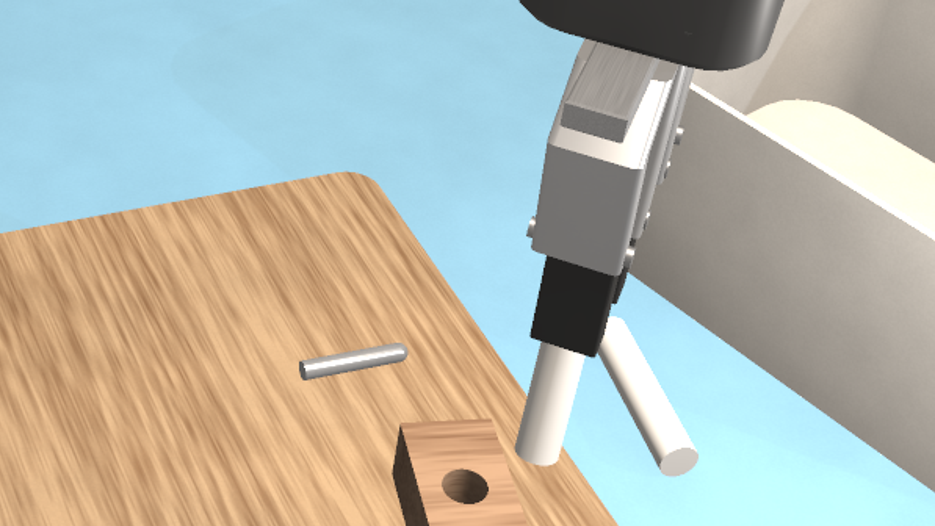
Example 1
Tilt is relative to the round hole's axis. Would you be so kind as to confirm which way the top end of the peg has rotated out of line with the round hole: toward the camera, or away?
Away
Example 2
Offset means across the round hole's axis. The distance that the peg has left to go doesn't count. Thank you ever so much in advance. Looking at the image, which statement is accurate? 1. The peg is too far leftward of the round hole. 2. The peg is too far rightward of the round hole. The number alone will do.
2
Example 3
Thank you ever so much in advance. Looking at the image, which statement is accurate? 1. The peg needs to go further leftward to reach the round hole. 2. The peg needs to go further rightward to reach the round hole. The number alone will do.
1
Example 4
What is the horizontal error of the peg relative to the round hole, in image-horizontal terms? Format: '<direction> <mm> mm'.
right 15.0 mm
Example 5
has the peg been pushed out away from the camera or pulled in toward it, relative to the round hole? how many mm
pushed out away from the camera, 5.0 mm
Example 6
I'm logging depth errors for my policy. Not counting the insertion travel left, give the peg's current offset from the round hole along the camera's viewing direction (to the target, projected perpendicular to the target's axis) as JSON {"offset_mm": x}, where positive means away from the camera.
{"offset_mm": 5.0}
